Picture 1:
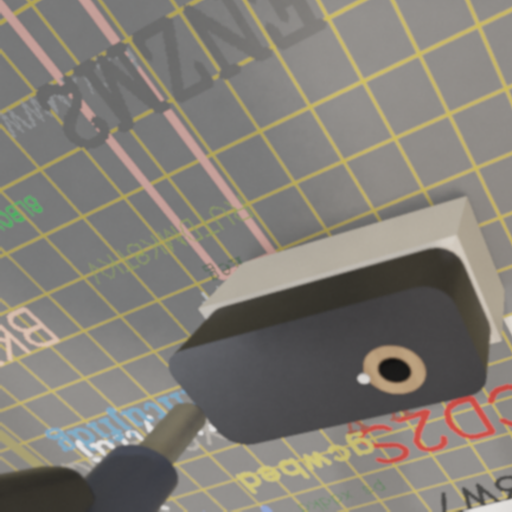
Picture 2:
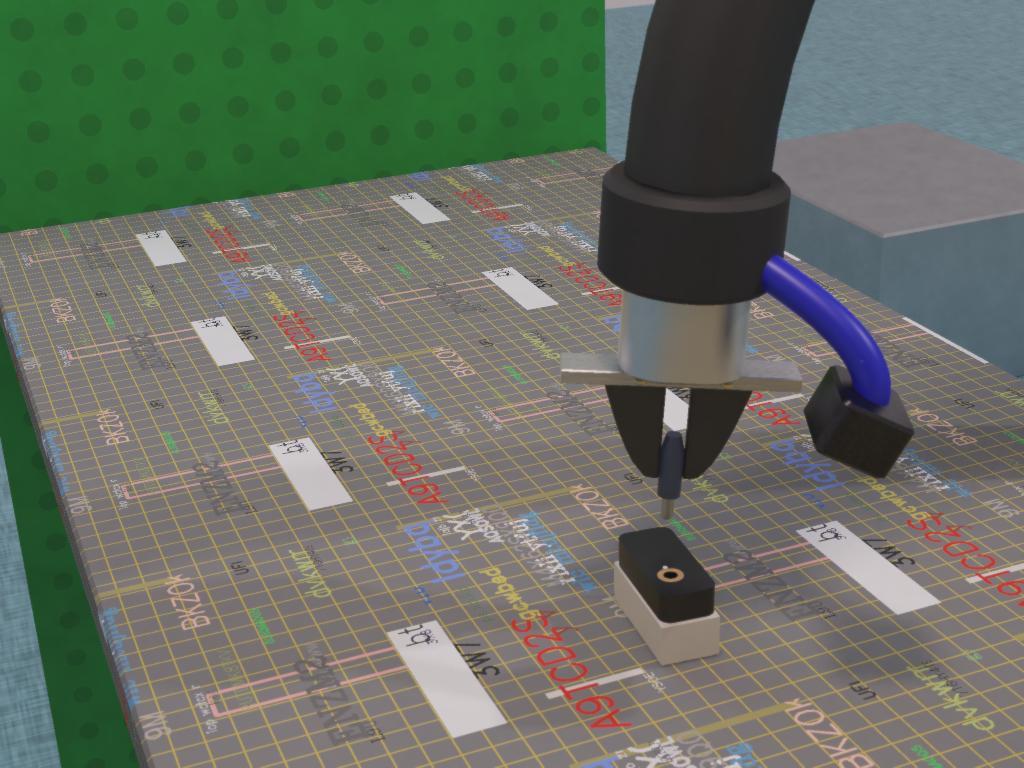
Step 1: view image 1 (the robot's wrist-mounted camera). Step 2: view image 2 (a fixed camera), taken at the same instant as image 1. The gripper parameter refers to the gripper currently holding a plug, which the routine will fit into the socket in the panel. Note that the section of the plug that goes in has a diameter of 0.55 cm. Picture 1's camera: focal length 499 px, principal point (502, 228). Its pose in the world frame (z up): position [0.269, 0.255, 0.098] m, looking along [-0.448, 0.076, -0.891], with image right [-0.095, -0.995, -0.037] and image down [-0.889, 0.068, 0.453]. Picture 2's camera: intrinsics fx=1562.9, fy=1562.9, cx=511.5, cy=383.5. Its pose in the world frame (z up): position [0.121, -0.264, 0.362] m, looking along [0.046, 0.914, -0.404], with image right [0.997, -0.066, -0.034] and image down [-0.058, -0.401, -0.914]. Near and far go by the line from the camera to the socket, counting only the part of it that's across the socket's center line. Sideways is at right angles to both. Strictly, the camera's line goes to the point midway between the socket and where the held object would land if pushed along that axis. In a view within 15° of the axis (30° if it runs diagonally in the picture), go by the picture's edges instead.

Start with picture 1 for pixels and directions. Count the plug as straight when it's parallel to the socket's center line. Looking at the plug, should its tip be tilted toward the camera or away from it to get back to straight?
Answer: toward

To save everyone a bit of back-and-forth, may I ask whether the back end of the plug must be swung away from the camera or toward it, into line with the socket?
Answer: Away

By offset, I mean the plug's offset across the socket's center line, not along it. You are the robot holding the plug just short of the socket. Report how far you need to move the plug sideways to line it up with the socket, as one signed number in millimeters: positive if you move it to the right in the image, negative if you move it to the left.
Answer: +25.4 mm

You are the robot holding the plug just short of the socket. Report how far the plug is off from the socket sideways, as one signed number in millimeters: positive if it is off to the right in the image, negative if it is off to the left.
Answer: -25.4 mm
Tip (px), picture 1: (191, 412)
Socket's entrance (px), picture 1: (394, 370)
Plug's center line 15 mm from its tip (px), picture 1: (119, 497)
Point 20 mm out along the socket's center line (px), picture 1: (360, 473)
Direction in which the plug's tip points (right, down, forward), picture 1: [0.04, -0.39, 0.92]
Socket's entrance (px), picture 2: (670, 575)
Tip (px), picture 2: (666, 517)
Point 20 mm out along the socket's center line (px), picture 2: (670, 532)
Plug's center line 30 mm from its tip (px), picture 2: (672, 453)
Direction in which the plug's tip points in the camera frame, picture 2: [-0.04, 0.92, 0.40]
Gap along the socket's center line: 10.6 mm
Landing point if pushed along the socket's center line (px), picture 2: (666, 539)
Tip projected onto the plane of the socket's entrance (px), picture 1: (227, 365)

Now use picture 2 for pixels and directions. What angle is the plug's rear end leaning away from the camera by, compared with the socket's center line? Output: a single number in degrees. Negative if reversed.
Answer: +0.6

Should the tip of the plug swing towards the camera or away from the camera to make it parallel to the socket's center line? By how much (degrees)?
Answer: Away, 0.6 degrees

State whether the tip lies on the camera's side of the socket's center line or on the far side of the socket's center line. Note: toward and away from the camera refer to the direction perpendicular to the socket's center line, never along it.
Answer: Far side

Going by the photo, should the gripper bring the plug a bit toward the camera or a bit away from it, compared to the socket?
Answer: A bit toward the camera, 29.3 mm.
